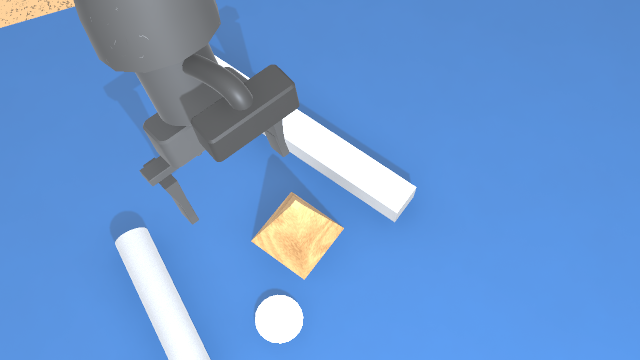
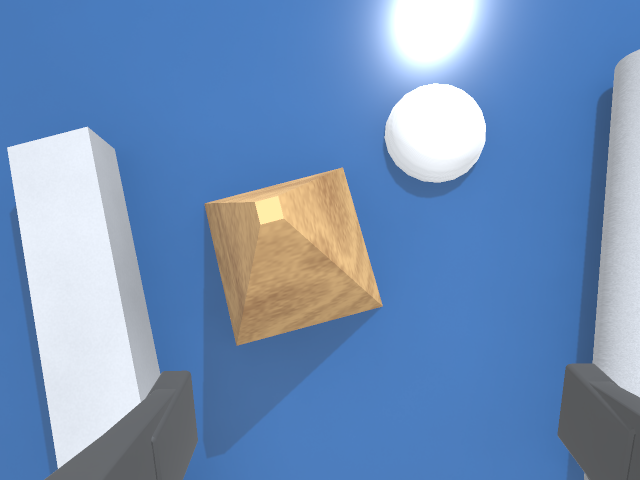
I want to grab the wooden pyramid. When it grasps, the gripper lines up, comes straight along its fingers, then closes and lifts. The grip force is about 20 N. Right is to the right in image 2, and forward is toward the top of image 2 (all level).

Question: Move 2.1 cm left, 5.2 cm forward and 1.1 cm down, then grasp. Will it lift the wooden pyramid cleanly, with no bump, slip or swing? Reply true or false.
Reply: true

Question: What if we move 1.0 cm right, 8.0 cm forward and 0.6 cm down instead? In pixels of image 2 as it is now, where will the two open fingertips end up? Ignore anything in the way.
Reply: [257, 73] and [560, 65]

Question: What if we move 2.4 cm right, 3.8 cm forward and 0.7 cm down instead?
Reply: [310, 237] and [632, 230]

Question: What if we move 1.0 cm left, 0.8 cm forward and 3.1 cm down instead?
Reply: [191, 359] and [466, 354]

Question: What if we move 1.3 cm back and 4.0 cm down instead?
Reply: [231, 428] and [496, 424]

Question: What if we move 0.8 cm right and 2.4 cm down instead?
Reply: [251, 391] and [547, 386]

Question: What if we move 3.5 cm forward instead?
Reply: [202, 243] and [545, 235]

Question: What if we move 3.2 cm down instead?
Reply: [227, 386] and [503, 381]

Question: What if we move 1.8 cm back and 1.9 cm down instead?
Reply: [213, 470] and [528, 465]
